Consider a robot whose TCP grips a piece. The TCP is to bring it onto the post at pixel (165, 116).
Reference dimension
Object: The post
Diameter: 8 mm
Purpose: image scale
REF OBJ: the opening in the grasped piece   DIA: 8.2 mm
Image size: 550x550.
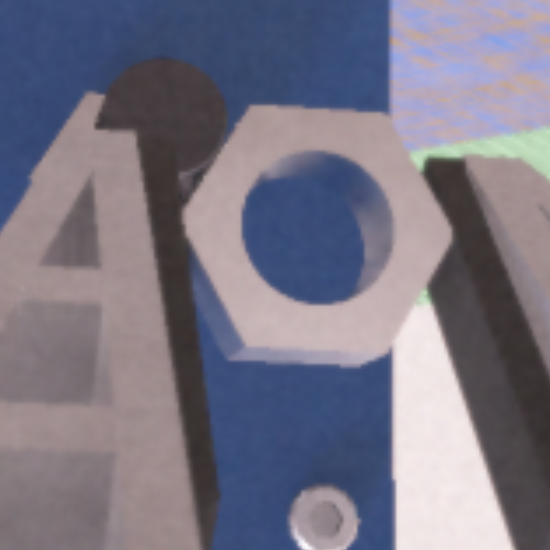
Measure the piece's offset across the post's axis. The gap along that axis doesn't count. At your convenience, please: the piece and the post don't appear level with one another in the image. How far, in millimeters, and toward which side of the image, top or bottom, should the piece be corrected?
Toward the top, 9.1 mm

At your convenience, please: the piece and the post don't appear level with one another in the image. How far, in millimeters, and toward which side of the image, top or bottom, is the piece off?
Toward the bottom, 9.1 mm

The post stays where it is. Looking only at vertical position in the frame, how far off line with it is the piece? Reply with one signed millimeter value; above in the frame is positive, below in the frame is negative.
-9.1 mm

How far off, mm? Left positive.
-6.5 mm

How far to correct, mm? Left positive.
6.5 mm

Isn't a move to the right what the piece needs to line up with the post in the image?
No
